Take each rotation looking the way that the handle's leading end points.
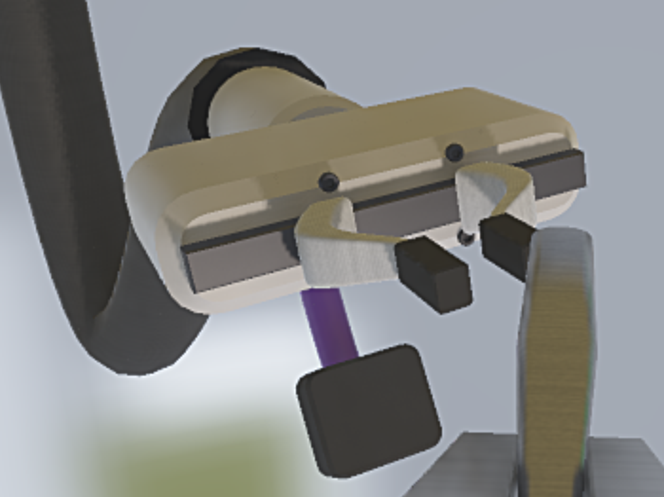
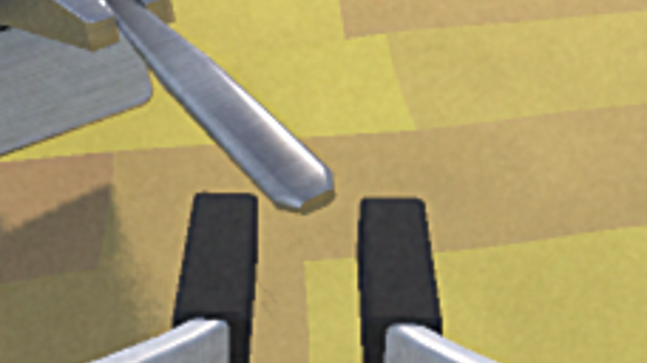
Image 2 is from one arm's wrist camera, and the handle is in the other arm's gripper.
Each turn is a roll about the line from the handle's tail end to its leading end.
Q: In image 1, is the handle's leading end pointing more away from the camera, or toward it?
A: Away
